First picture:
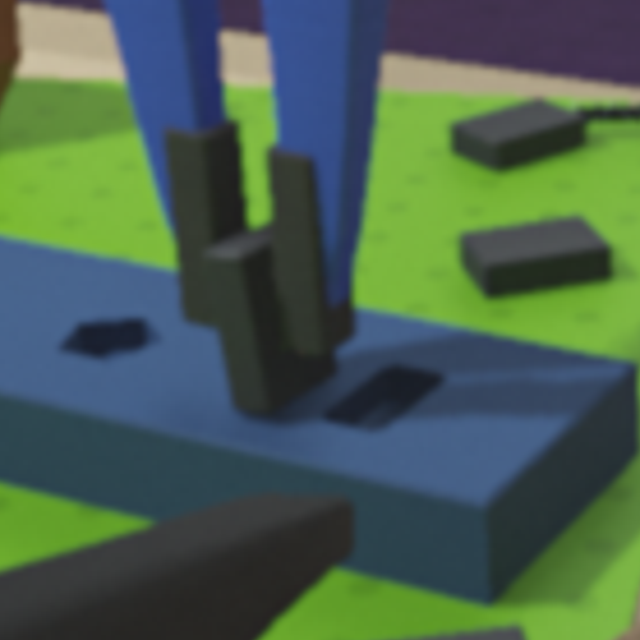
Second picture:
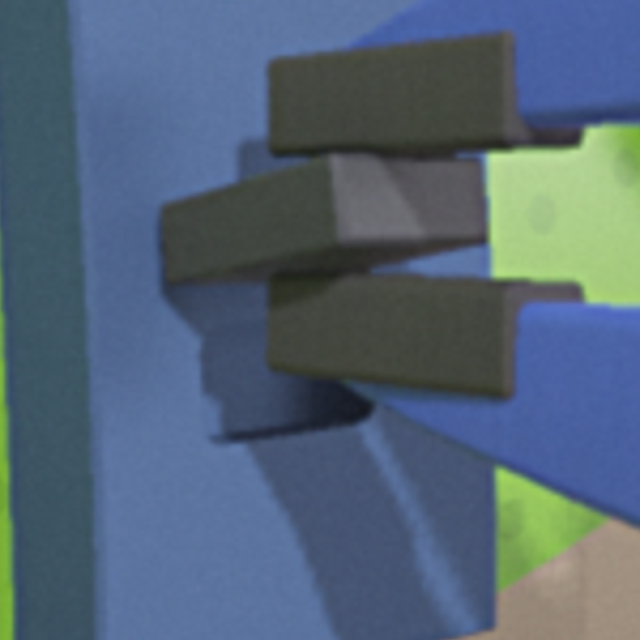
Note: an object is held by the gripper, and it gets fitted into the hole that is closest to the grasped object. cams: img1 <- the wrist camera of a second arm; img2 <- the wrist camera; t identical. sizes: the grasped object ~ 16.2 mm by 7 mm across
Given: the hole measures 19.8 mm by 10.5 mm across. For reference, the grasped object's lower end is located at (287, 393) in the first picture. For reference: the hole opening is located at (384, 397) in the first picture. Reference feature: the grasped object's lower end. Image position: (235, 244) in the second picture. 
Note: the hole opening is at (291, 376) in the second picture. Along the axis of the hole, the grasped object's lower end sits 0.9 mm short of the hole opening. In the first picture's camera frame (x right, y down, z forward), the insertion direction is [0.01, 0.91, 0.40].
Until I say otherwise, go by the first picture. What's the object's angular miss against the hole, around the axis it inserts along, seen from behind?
4 degrees clockwise
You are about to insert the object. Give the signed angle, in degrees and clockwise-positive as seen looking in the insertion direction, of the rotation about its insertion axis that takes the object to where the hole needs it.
-4°
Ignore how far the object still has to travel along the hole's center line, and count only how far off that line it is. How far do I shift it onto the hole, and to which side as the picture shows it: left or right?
13.5 mm to the right
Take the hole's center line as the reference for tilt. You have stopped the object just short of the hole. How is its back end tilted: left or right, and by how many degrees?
Left, 6°
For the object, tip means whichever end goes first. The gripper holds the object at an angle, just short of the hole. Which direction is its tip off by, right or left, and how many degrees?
Right, 6 degrees
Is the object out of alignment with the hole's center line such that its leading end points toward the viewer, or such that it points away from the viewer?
Toward
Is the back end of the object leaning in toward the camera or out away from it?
away
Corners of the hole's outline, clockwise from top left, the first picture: (314, 419), (389, 362), (452, 375), (379, 434)
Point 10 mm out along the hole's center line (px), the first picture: (380, 333)
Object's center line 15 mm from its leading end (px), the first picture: (268, 293)
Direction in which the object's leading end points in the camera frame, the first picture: [0.13, 0.95, 0.30]
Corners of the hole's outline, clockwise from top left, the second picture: (198, 326), (374, 306), (377, 422), (202, 449)
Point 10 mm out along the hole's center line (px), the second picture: (361, 384)
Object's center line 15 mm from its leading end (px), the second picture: (347, 216)
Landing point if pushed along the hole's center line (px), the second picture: (229, 244)
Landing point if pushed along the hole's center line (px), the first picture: (288, 399)
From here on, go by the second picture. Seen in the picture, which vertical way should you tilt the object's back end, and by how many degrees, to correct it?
Down, 9°
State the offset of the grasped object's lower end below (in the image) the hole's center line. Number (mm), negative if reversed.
-11.0
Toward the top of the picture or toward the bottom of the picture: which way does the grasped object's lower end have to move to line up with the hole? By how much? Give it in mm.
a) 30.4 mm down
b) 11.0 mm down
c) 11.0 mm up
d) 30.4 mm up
b
